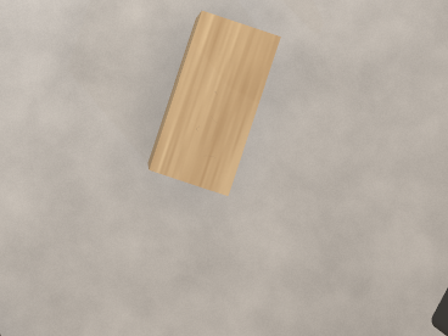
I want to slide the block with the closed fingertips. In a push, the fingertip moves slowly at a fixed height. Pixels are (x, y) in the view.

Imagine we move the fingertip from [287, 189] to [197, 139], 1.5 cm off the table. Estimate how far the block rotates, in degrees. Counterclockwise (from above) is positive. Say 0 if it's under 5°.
-30
